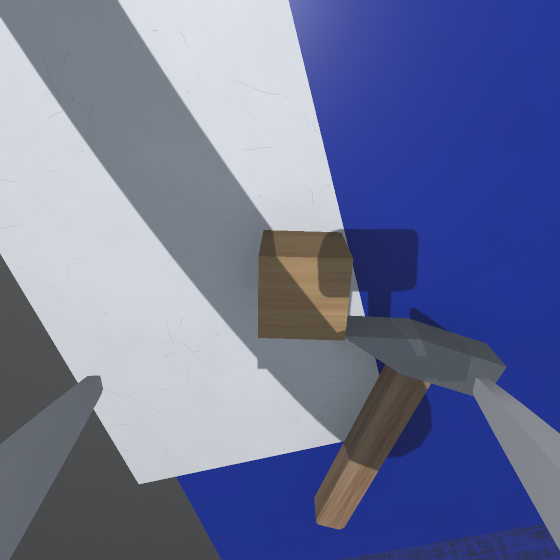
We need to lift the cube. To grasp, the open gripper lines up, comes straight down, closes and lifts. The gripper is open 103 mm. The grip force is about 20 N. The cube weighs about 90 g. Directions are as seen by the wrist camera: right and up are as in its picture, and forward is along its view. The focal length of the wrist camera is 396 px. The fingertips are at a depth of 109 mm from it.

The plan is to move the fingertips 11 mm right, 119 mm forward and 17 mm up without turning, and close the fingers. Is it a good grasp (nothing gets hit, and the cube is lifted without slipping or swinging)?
No

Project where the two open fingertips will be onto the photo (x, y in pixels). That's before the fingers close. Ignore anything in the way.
[213, 299] and [392, 300]

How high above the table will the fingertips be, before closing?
56 mm
